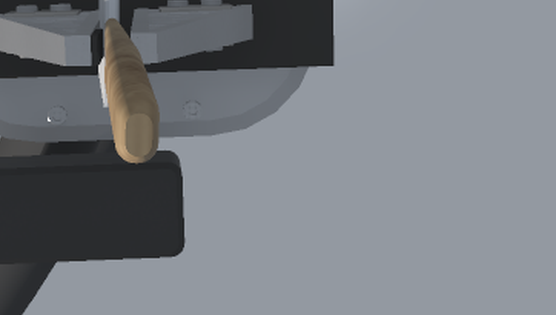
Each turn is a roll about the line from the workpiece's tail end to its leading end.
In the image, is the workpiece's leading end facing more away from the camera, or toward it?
Toward

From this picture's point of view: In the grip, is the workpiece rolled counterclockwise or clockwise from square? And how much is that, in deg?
4 deg clockwise
